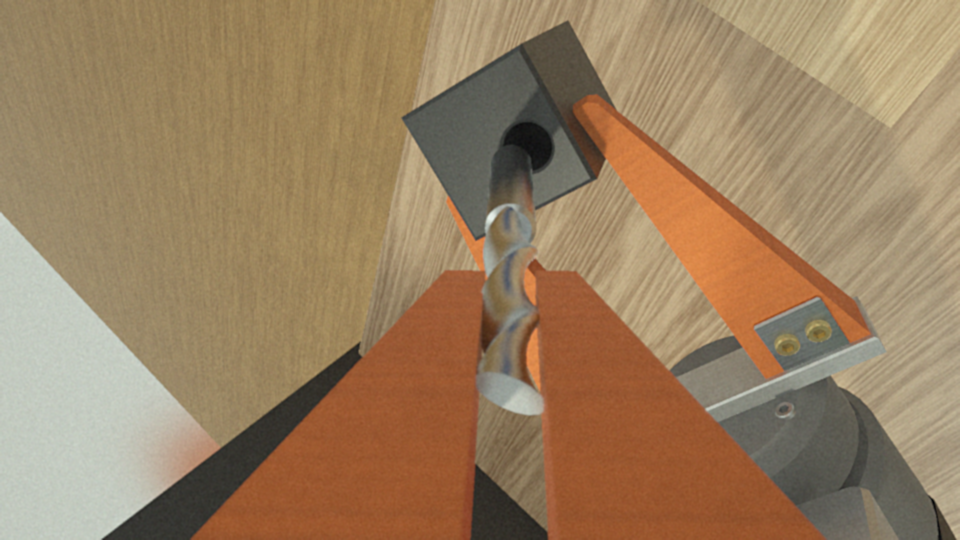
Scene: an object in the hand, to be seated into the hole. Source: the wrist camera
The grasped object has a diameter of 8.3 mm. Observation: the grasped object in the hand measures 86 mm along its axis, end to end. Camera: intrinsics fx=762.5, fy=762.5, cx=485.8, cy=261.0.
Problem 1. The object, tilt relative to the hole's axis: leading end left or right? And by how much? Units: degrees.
Left, 12.3°

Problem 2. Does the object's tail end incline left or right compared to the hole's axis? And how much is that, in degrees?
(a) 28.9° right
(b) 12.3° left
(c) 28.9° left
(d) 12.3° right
d

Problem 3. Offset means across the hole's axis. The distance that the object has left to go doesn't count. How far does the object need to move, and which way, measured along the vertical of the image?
2.7 mm toward the top

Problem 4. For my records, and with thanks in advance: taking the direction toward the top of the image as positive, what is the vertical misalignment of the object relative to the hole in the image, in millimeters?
-2.7 mm

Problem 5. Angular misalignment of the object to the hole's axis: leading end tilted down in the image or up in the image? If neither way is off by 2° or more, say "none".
none

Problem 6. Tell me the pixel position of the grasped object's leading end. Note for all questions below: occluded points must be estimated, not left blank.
(511, 163)

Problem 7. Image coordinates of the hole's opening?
(527, 147)

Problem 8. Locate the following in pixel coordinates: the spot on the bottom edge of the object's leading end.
(510, 179)

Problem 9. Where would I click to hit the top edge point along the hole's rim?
(527, 122)

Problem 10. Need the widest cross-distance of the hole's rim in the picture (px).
50 px

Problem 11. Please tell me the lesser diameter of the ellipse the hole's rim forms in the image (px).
48 px

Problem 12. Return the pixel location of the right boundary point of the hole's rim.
(551, 148)

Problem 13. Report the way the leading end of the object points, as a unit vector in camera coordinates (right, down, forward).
[0.03, -0.39, 0.92]

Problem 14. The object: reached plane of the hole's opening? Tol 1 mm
No

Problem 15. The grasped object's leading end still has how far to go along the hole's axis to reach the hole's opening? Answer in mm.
3.8 mm

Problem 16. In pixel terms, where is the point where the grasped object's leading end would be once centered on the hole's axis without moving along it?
(523, 151)

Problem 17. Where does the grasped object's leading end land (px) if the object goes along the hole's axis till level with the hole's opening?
(515, 159)

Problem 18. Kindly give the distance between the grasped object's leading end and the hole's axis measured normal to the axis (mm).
3.7 mm
